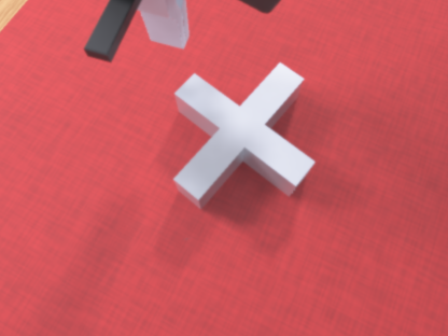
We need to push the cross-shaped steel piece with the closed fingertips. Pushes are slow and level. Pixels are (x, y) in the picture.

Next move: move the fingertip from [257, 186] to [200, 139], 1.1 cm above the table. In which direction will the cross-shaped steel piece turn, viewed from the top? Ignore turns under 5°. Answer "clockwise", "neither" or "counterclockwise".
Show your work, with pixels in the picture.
In the picture, it goes mostly left.
The center of mass is at [241, 134].
The push's line passes below the center of mass.
Pushing left, below the center of mass, turns it clockwise.
Answer: clockwise
